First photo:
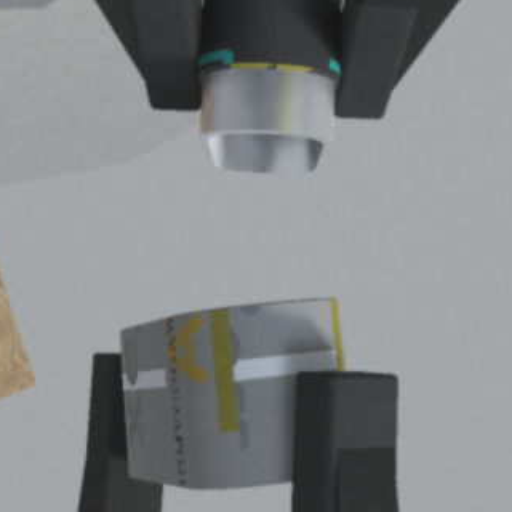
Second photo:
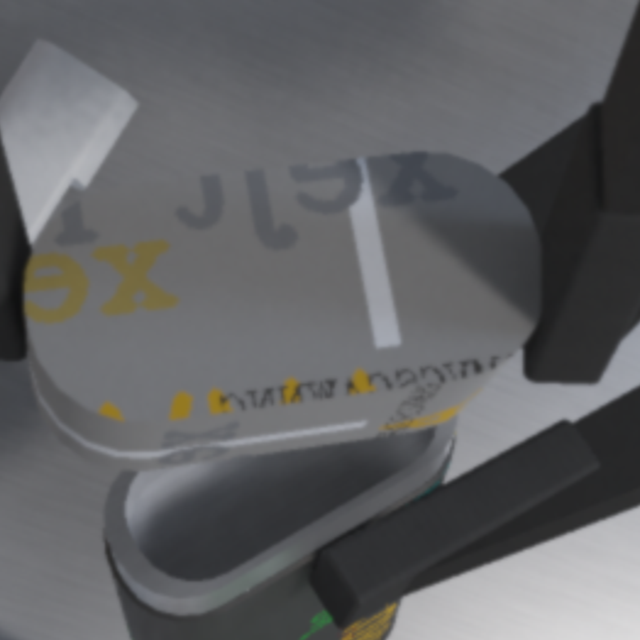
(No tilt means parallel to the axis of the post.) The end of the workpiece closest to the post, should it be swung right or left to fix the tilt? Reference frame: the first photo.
It should be swung right.
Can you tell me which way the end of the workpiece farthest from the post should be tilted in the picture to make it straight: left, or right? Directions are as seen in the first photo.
Left
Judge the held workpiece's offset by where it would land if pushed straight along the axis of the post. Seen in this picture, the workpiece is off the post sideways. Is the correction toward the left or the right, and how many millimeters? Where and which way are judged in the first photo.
Toward the right, 6.0 mm
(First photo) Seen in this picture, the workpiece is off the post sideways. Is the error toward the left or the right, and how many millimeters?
Toward the left, 6.0 mm
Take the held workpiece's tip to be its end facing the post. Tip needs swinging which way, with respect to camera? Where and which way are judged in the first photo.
Toward the camera.
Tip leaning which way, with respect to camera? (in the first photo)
Away from the camera.
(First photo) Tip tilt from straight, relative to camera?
2° away from the camera.
